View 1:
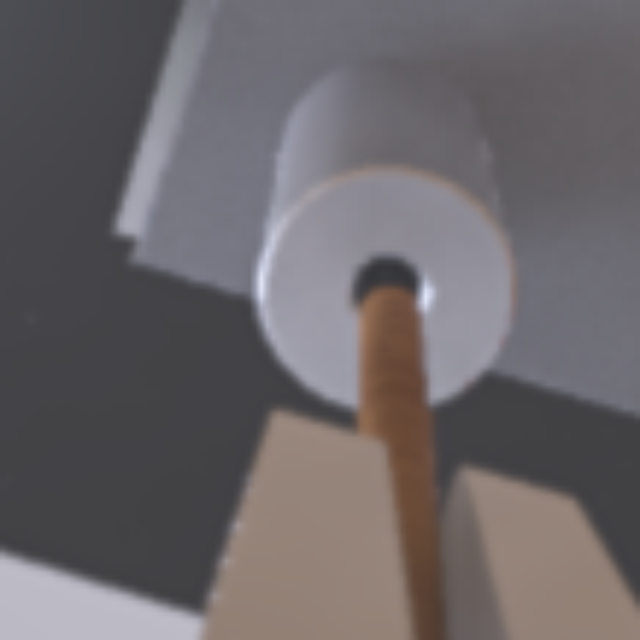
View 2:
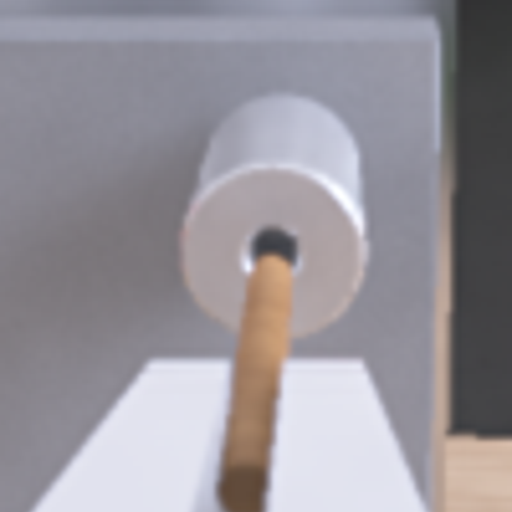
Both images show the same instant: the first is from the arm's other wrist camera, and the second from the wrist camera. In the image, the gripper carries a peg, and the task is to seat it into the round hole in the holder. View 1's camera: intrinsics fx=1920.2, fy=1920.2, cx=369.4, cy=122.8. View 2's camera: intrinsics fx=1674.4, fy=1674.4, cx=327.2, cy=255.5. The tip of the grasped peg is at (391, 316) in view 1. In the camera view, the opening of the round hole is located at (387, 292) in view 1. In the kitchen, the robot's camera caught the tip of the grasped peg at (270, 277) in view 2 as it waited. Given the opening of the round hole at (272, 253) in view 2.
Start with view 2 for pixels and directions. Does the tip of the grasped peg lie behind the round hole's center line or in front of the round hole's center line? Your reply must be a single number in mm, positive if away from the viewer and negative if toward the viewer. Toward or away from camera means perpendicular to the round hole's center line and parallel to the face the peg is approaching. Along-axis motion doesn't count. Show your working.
View 2: tip at (270, 277), round hole at (272, 253)
View 1: tip at (391, 316), round hole at (387, 292)
Let g be the gap along the axis, d the offset away from view 2's camera, and s the offset to the right in view 2
s ≈ 0.0 mm
In view 2 it looks 2.3 mm out along the axis: 0.28 g + 0.96 d = 2.3
In view 1 it looks 1.7 mm out along the axis: 0.33 g - 0.85 d - 0.42 s = 1.7
Solving: g = 6.5 mm, d = 0.5 mm
Answer: 0.5
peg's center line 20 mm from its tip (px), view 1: (394, 433)
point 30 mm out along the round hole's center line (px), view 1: (392, 466)
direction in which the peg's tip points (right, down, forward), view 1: [0.00, -0.25, 0.97]
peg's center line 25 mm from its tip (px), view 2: (260, 365)
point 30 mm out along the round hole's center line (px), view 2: (261, 353)
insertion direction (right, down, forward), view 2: [0.00, -0.28, 0.96]
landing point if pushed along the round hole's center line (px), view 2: (272, 259)
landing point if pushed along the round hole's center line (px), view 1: (390, 286)
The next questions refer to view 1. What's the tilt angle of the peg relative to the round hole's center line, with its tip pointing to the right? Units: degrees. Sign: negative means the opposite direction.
0
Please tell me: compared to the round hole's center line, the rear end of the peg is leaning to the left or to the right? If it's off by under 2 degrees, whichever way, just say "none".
none
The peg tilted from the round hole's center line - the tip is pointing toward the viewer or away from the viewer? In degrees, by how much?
0 degrees
